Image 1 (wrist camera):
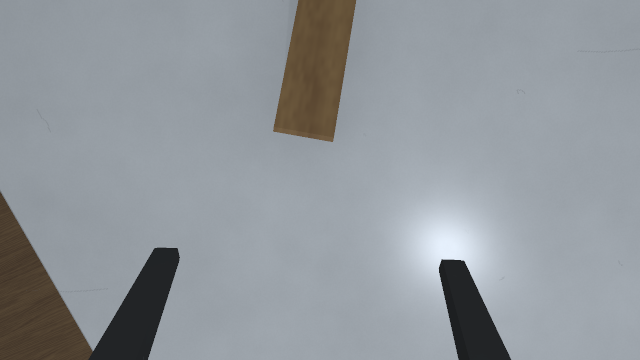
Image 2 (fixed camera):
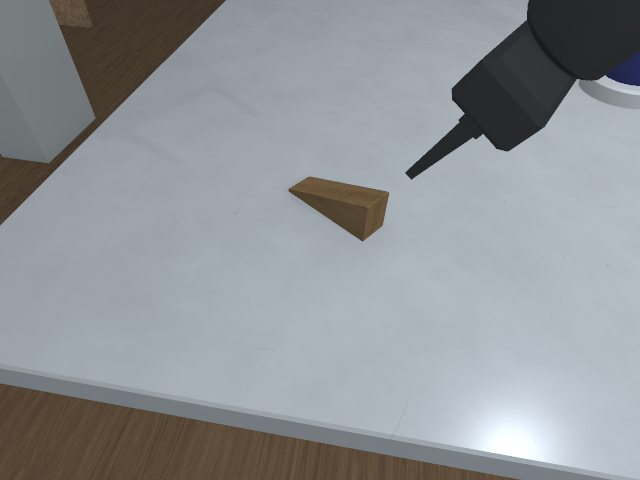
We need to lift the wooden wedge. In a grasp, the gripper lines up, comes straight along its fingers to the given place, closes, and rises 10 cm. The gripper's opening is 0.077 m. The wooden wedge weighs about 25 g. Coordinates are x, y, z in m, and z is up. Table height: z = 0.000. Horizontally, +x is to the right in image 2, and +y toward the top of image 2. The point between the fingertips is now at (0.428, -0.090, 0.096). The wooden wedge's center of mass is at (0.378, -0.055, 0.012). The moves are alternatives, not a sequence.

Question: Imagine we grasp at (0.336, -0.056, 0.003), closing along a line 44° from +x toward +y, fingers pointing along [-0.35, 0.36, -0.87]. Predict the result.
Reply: A finger hits the wooden wedge on the way in.

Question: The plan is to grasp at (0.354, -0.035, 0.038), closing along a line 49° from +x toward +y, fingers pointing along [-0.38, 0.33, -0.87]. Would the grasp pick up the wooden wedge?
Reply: No.

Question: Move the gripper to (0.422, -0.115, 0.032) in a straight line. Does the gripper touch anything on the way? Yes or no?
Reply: No

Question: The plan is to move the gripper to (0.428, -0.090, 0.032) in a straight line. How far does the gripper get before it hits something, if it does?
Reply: All the way

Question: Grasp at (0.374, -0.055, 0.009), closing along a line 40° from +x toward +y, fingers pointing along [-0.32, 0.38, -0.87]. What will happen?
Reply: It's held firmly, and lifts cleanly.

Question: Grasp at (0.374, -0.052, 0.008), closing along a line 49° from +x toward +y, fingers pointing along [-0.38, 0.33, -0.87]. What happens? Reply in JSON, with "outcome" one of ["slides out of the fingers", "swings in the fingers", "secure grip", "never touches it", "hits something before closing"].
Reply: {"outcome": "secure grip"}

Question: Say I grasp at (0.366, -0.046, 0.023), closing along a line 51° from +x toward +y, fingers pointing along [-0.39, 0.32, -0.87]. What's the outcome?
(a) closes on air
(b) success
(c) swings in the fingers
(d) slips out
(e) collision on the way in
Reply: a

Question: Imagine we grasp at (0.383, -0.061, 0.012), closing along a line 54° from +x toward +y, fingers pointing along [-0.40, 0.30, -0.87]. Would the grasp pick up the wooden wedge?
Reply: Yes.

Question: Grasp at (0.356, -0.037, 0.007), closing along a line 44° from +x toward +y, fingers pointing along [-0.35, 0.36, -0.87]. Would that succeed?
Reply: Yes.

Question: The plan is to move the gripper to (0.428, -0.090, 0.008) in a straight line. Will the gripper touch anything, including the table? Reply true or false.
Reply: false

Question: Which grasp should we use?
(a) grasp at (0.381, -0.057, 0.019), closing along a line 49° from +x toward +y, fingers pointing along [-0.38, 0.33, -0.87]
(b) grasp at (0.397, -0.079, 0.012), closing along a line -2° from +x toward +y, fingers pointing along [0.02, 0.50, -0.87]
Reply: (a)

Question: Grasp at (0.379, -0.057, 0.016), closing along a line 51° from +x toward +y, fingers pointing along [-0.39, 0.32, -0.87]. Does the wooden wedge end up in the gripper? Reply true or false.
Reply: true
